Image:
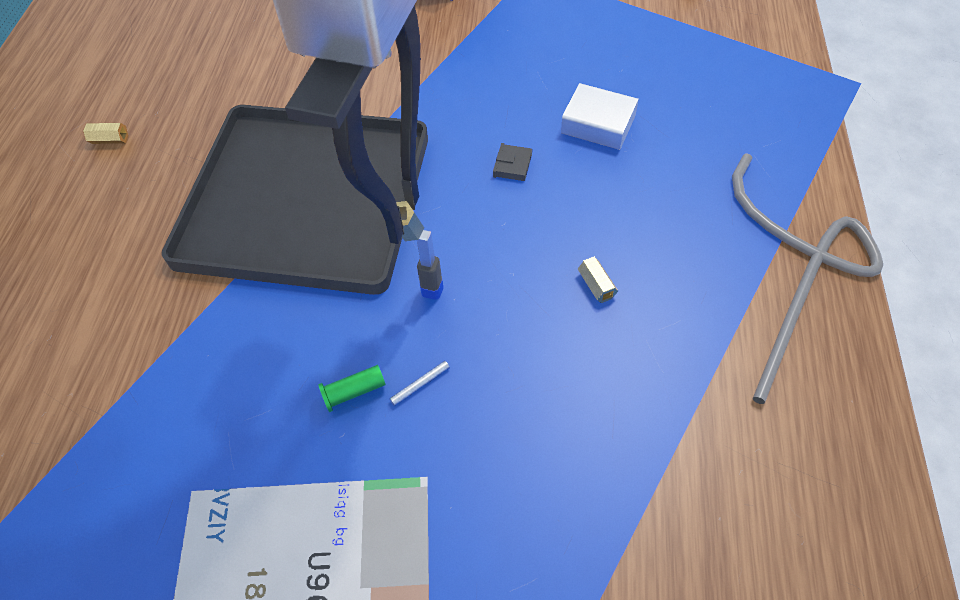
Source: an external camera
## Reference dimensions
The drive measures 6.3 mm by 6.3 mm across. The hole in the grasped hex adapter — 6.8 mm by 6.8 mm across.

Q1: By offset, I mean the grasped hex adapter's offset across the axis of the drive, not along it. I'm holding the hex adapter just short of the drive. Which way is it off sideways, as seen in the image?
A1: Left.
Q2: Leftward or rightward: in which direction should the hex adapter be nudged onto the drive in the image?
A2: Rightward
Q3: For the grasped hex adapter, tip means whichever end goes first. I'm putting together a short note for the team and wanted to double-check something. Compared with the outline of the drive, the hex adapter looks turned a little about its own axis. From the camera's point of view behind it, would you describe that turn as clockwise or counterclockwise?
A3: Counterclockwise
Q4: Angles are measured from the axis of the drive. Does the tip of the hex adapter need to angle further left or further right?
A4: Further left
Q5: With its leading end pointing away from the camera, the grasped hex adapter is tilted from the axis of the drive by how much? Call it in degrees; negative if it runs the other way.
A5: 18
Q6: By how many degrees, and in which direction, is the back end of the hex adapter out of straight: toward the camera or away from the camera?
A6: 18°, toward the camera
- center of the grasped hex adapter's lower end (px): (411, 229)
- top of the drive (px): (423, 233)
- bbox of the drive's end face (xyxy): [417, 229, 430, 238]
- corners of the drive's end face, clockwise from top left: (420, 229), (430, 231), (426, 238), (417, 236)
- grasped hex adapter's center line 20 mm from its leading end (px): (401, 216)
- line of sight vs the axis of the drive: 38°
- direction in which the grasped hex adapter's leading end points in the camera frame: [0.14, 0.23, 0.96]
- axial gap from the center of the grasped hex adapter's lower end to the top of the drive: 8.1 mm
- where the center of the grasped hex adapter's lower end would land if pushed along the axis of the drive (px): (413, 239)
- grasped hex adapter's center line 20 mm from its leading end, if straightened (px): (406, 204)
